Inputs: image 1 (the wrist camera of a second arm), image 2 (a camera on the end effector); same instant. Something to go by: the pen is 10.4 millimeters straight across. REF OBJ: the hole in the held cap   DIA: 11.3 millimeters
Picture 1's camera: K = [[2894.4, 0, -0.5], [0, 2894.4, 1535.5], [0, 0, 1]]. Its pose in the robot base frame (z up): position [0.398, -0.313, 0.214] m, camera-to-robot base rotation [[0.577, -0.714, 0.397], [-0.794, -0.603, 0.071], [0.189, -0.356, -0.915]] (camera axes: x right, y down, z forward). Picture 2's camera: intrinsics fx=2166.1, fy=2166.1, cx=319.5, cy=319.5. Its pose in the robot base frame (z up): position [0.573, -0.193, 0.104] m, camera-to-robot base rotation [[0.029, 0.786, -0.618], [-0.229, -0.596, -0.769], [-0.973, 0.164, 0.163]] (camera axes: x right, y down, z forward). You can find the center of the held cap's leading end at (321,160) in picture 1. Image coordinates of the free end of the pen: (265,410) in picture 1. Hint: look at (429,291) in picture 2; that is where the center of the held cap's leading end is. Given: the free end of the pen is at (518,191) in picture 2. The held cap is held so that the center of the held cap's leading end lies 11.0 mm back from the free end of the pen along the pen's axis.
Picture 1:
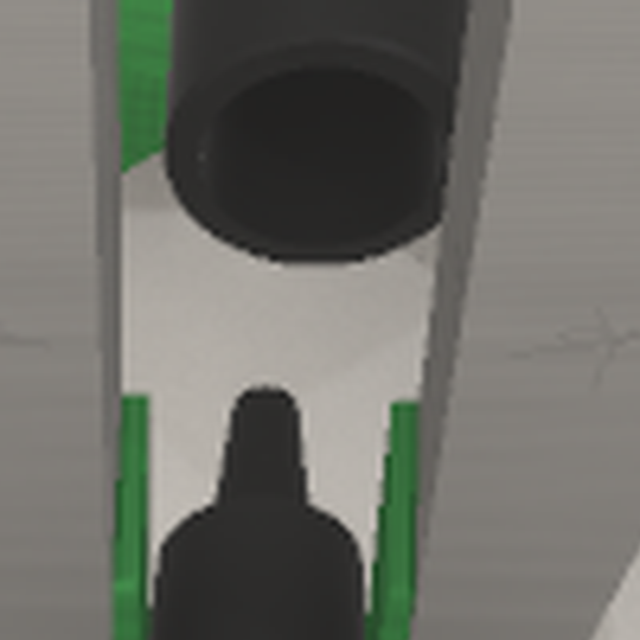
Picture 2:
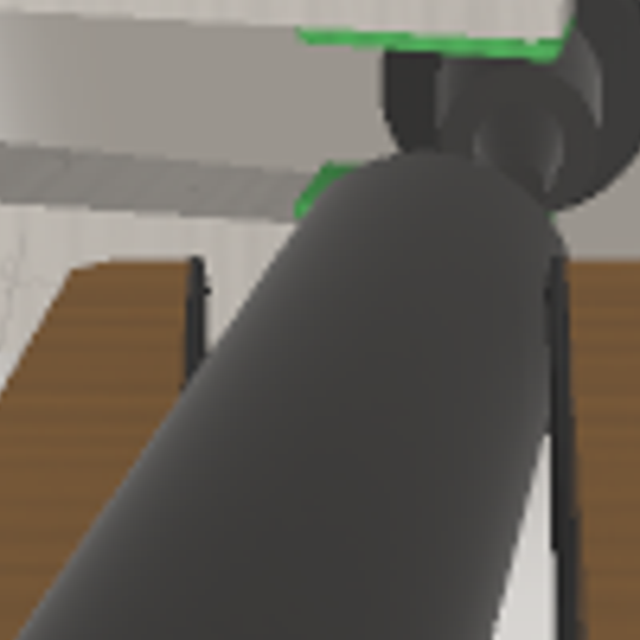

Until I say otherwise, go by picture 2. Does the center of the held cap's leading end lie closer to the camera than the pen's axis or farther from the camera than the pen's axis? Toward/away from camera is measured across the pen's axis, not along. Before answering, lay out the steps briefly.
Picture 2: leading end at (429,291), pen at (518,191)
Picture 1: leading end at (321,160), pen at (265,410)
Let g be the gap along the axis, d the offset away from picture 2's camera, and s the offset to the right in picture 2
s ≈ -4.3 mm
In picture 2 it looks 5.0 mm out along the axis: 0.29 g + 0.96 d + 0.06 s = 5.0
In picture 1 it looks 10.9 mm out along the axis: 0.72 g - 0.69 s = 10.9
Solving: g = 11.0 mm, d = 2.1 mm
=> farther
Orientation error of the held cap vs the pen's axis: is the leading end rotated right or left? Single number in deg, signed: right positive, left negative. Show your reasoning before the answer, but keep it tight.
Leading end at (429,291)
30 mm back along its center line: (309,557)
If it were straight, that would be at (395,561)
The difference has a component of 86.5 px left
At about 26.87 px/mm, that's 86.5 / 26.87 = 3.2 mm
Its rear end leans asin(3.2 / 30) = 6° that way, so its leading end points right
=> 6
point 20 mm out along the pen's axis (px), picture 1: (277,95)
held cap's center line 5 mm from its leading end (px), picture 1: (324,72)
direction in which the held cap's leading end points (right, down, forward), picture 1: [-0.06, 0.96, -0.28]
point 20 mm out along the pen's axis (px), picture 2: (516,318)
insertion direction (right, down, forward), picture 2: [0.09, -0.35, 0.93]
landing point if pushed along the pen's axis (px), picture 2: (437,224)
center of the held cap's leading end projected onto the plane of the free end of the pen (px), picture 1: (315,340)
